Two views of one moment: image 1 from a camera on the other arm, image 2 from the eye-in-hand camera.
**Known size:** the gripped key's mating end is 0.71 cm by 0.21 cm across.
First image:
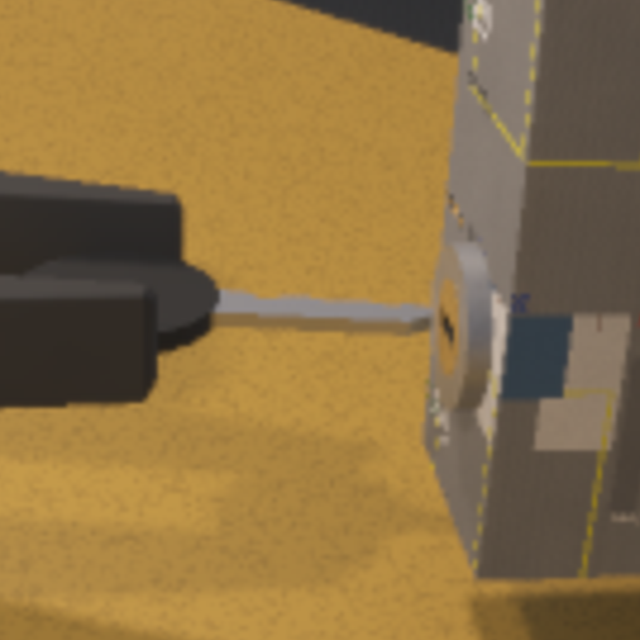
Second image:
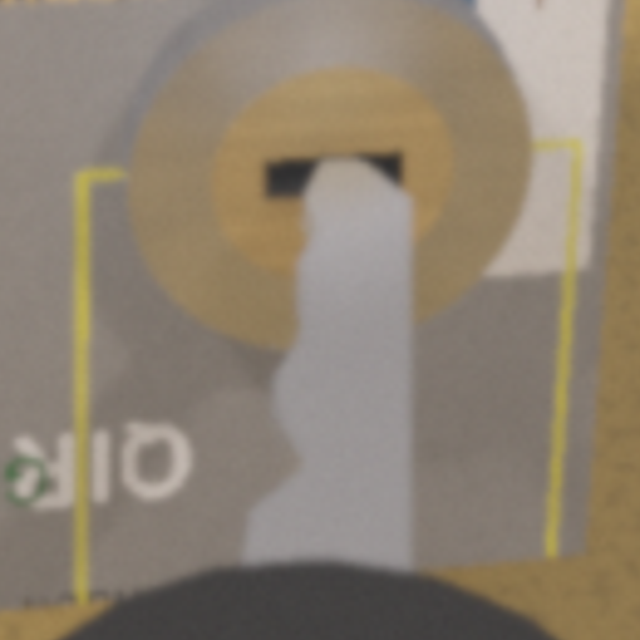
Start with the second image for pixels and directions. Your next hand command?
Swing the gripped key's rear end 10.1 deg right, pivoting on its tip. Move the gripped key 1.3 mm away from the camera. Then slide it straight in.
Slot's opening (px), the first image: [448, 327]
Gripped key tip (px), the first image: [432, 318]
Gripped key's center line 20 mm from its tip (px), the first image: [278, 310]
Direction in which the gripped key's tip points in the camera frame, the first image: [1.00, 0.05, -0.04]
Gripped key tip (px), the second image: [342, 177]
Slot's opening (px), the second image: [333, 175]
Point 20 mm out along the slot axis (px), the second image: [398, 431]
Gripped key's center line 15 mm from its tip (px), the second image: [333, 374]
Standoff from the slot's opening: 2.3 mm
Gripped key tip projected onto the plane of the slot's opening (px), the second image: [335, 152]
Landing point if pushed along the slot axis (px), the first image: [449, 318]
